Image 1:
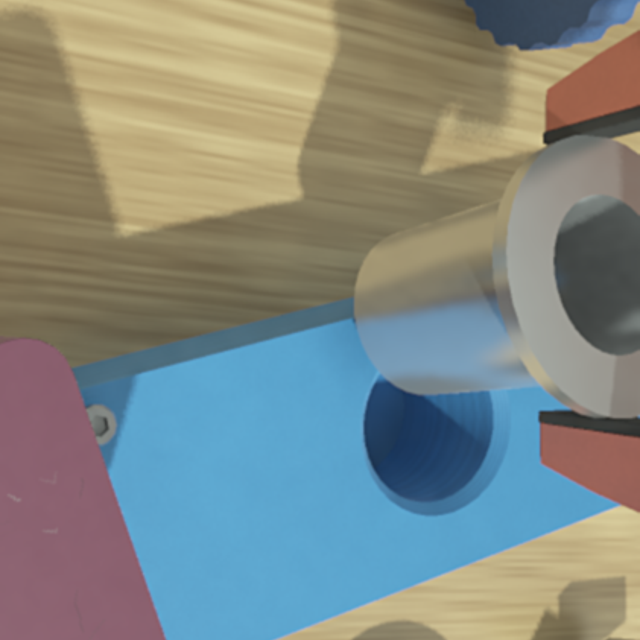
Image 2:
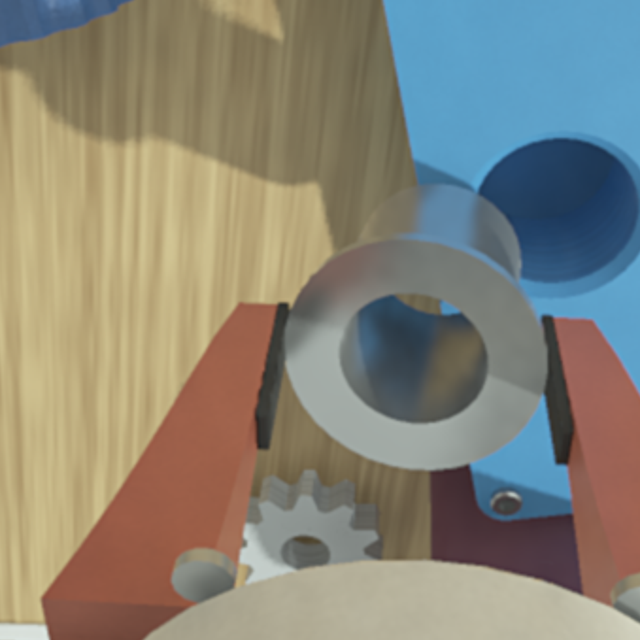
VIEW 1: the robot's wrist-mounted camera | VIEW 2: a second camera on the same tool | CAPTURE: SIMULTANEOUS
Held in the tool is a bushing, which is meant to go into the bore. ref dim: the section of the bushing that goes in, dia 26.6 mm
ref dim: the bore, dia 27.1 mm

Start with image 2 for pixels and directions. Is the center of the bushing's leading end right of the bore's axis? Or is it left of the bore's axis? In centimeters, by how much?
1.98 cm left
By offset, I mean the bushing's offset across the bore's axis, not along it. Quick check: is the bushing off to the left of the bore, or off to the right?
It's off to the left.
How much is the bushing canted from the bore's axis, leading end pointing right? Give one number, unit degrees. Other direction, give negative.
6.6
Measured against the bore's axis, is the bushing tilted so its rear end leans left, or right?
left
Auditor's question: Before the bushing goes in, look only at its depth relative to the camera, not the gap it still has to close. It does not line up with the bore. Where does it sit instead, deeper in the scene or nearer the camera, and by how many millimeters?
Deeper in the scene, 2.7 mm
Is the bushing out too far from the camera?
Yes
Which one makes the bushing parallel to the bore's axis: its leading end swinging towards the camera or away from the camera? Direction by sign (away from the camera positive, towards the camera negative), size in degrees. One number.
-6.0
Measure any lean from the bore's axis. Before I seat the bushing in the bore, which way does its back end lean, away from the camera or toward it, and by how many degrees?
Toward the camera, by 6.0 degrees.
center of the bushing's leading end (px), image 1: (420, 312)
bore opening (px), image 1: (438, 424)
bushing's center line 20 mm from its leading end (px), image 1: (529, 290)
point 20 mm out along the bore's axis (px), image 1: (537, 440)
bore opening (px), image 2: (556, 218)
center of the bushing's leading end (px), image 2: (438, 259)
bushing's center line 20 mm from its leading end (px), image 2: (423, 318)
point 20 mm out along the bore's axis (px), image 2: (573, 283)
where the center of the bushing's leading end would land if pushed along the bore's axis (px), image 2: (438, 249)
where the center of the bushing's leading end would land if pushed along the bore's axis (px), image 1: (406, 312)
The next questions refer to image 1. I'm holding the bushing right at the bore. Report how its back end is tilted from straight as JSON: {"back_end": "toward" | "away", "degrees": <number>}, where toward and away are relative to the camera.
{"back_end": "away", "degrees": 3.9}
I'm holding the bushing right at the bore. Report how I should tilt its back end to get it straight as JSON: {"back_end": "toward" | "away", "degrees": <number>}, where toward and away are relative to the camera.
{"back_end": "toward", "degrees": 3.9}
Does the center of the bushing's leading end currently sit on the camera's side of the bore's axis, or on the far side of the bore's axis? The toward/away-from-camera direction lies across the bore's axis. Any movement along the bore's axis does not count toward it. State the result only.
camera's side
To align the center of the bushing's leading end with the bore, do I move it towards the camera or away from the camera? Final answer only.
away
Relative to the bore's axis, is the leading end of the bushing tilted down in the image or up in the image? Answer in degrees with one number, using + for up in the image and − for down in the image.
-8.0
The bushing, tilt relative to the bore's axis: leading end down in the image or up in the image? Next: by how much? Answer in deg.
8.0 degrees down
